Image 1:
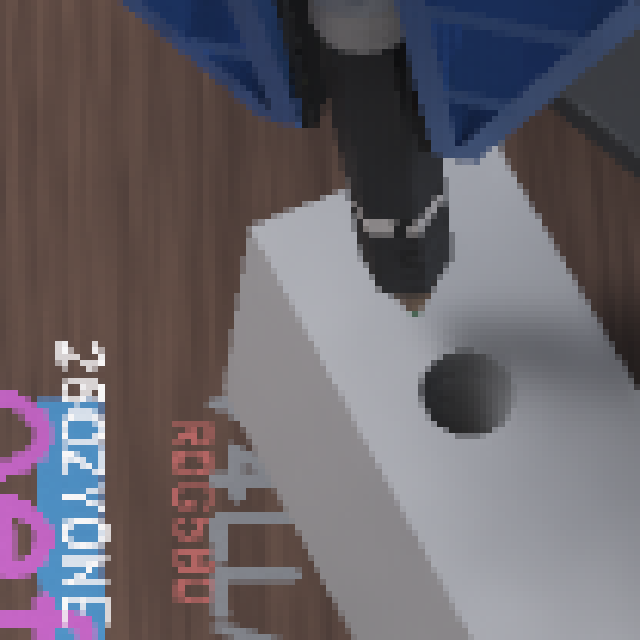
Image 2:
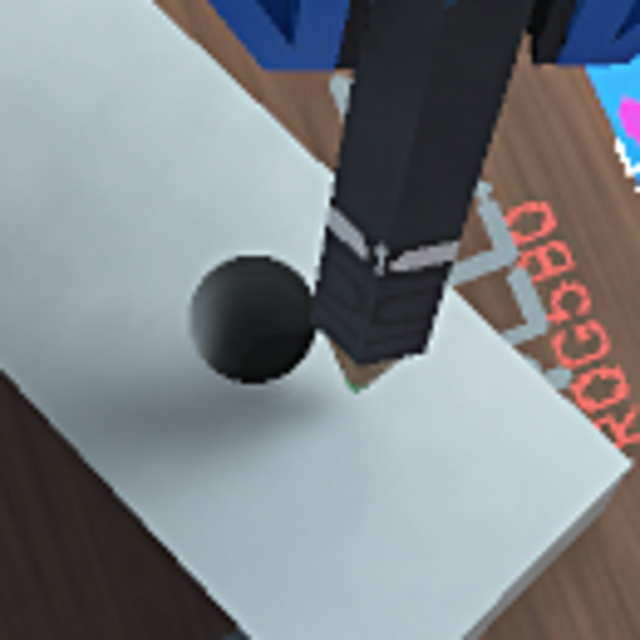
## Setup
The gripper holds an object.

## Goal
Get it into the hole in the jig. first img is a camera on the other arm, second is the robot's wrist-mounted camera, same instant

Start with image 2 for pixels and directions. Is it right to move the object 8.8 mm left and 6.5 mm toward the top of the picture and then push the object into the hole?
Not yet. Swing the object's back end 8° left and 12° toward the bottom of the picture, pivoting on its bottom. Then make that move, and push it straight in.
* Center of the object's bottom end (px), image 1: (415, 311)
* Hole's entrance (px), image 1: (467, 393)
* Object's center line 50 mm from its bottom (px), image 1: (389, 144)
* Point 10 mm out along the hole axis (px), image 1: (481, 354)
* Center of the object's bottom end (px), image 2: (355, 387)
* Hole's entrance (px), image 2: (253, 318)
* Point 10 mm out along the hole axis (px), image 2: (241, 298)
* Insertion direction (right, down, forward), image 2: [0.17, 0.30, 0.94]
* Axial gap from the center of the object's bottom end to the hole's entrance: 3.3 mm
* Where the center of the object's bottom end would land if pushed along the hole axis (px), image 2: (357, 392)
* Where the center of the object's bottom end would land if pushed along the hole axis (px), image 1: (411, 324)

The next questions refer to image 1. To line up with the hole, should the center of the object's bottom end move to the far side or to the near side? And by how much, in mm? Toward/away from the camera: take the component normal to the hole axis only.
Near side, 6.6 mm

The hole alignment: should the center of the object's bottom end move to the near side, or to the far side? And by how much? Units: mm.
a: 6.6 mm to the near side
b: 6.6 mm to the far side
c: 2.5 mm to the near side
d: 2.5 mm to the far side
a
